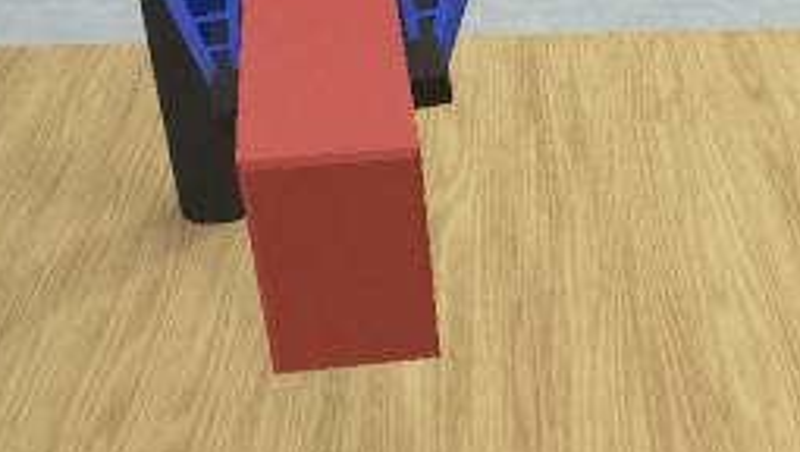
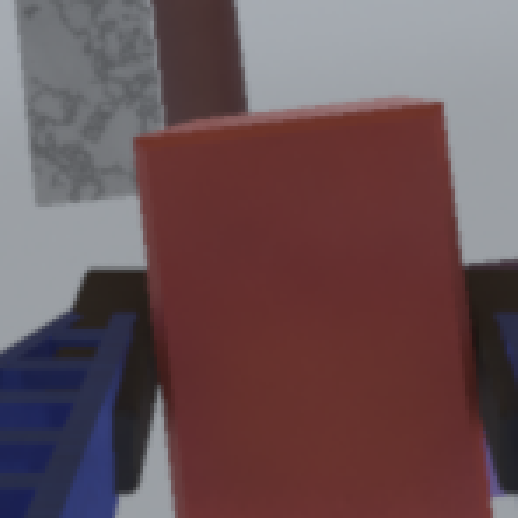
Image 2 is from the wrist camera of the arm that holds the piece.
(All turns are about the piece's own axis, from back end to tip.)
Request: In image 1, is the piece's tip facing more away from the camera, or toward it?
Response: Toward
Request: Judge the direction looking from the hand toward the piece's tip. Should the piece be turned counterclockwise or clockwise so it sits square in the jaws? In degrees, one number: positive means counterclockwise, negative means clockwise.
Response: -7
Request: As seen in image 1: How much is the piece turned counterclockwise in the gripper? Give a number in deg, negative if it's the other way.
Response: -7
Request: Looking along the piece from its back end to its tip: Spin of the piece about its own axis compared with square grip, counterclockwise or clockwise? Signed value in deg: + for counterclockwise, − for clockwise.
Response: 7
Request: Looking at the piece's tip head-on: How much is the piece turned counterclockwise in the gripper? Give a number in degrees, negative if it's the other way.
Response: -7
